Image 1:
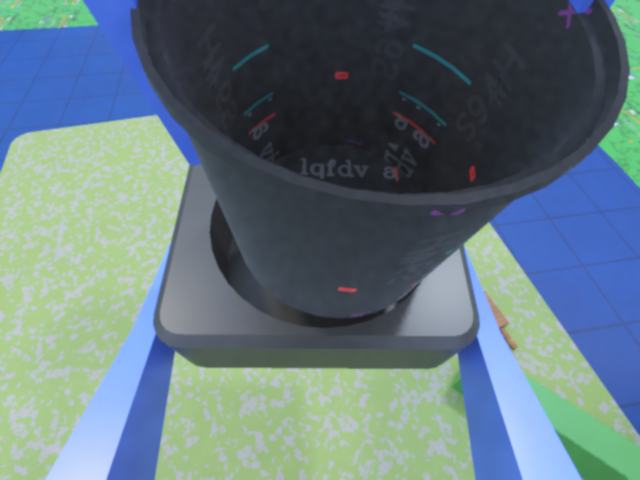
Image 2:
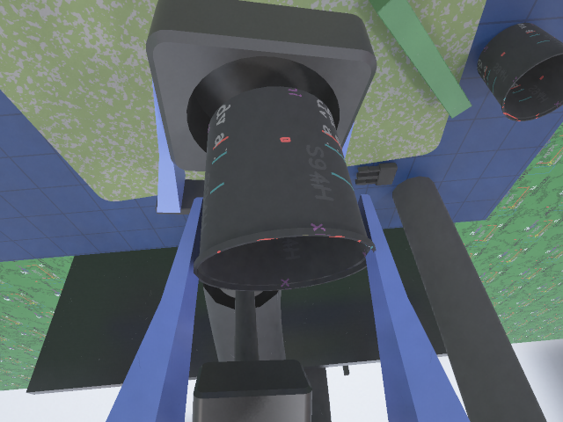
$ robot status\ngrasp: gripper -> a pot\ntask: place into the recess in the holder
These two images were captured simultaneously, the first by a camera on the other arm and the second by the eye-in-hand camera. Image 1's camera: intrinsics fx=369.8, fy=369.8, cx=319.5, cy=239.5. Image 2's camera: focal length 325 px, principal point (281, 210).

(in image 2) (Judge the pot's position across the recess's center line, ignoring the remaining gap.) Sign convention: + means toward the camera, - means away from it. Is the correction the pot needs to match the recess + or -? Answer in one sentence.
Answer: The correction is +.
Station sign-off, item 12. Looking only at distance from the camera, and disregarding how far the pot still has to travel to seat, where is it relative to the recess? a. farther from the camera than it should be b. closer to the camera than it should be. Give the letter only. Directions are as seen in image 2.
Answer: a
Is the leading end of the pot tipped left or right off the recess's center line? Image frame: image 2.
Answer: left
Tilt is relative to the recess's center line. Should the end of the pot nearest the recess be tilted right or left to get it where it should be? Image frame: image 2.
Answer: right
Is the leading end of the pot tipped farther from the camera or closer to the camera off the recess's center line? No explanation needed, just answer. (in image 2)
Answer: closer
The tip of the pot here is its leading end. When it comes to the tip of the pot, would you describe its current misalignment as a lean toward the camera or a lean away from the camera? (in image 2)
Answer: Toward
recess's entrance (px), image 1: (323, 217)
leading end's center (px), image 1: (336, 221)
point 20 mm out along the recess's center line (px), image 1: (325, 167)
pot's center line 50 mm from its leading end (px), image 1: (373, 48)
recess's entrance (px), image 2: (264, 125)
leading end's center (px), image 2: (271, 135)
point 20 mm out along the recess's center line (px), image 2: (265, 163)
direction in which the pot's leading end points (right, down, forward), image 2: [-0.10, -0.89, 0.44]
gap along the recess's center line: 2 mm
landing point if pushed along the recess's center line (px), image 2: (271, 131)
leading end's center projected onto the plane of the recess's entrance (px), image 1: (335, 226)
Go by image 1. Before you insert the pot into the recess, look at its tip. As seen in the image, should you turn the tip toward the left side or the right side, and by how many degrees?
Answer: The right side, 3.4 degrees
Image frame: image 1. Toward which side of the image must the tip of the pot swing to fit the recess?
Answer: Right
